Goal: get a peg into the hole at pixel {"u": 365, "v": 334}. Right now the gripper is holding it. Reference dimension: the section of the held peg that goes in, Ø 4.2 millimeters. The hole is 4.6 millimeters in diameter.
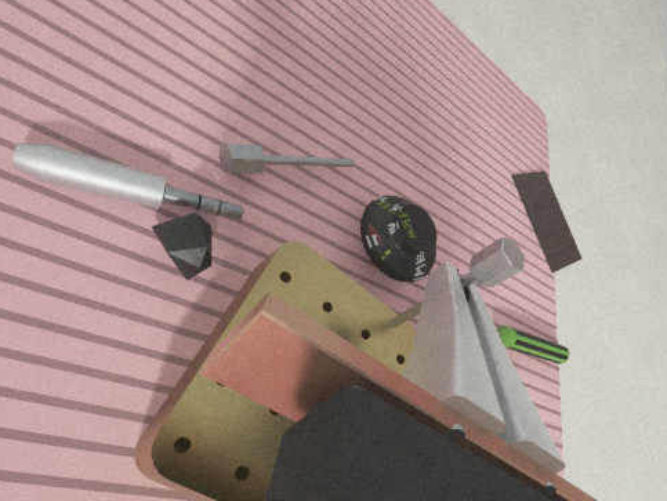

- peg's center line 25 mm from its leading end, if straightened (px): (429, 309)
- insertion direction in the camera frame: [-0.65, 0.29, 0.70]
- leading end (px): (391, 324)

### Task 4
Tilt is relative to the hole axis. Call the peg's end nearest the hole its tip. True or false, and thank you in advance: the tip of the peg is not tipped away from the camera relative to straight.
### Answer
True

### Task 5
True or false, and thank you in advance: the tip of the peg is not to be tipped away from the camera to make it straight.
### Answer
False
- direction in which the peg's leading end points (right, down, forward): [-0.65, 0.40, 0.65]
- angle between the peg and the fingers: 75 deg

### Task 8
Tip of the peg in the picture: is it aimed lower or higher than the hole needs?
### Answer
lower

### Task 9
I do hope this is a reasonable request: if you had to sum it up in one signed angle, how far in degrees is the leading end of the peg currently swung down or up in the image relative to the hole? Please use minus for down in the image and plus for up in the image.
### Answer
-6°
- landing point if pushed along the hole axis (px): (388, 325)

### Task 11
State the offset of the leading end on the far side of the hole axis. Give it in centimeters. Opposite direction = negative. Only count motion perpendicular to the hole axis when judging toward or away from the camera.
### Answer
1.37

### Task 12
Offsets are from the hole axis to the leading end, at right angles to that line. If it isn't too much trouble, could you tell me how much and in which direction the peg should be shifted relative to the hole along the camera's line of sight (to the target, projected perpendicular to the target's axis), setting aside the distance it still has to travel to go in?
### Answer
13.7 mm toward the camera
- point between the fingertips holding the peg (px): (452, 279)
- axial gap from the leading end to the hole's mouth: 0.21 cm
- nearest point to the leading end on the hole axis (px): (368, 333)
